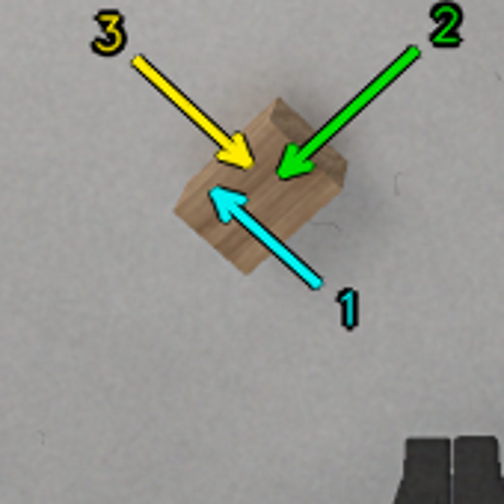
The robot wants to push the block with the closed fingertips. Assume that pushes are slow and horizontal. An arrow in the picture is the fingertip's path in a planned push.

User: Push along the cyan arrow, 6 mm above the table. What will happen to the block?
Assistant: It slides, and turns clockwise by about 60° (seen from above).
